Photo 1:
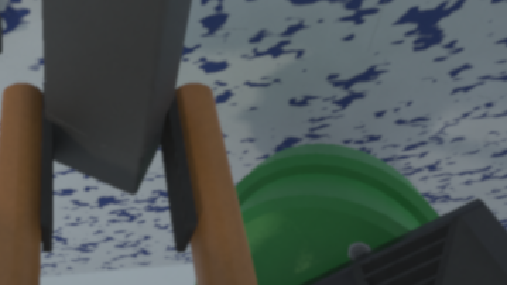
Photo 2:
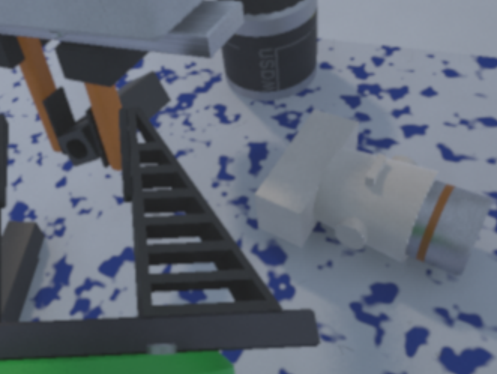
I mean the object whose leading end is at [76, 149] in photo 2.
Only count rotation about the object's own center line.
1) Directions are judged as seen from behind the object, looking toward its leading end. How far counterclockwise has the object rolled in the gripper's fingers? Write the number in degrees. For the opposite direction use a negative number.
-28.0

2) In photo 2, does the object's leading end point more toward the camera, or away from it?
Toward
